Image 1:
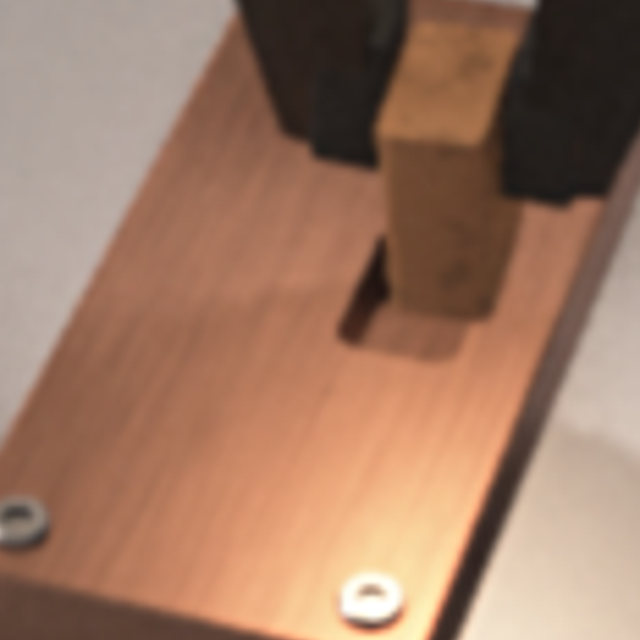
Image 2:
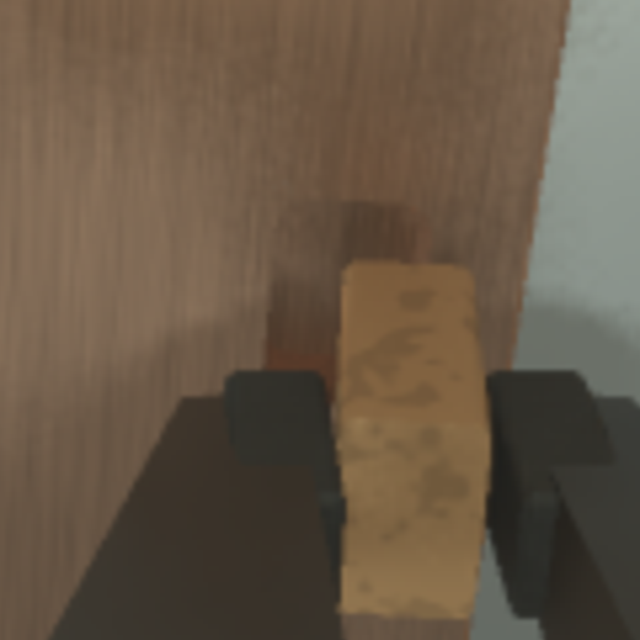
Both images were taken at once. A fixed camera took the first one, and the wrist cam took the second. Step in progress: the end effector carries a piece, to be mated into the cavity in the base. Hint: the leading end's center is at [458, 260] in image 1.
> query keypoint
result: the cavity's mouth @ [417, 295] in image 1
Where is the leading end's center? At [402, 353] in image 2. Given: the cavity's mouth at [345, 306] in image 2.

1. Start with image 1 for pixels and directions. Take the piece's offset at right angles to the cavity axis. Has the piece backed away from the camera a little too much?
No

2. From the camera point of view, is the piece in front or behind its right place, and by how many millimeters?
In front, 1.8 mm

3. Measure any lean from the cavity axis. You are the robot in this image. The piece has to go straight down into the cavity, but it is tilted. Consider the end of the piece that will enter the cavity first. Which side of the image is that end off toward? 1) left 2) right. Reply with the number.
2

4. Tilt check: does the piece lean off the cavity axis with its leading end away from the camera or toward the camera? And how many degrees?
away, 3°

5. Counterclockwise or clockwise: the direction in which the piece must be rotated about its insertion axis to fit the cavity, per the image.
clockwise
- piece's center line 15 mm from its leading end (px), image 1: [450, 131]
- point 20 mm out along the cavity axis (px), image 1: [421, 116]
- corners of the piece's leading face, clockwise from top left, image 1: [427, 198], [527, 209], [491, 324], [389, 312]
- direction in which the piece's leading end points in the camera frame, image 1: [0.11, 0.67, 0.73]
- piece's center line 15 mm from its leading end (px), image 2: [406, 472]
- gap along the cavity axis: 5.6 mm
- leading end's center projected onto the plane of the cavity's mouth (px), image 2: [397, 319]
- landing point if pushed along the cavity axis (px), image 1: [457, 309]
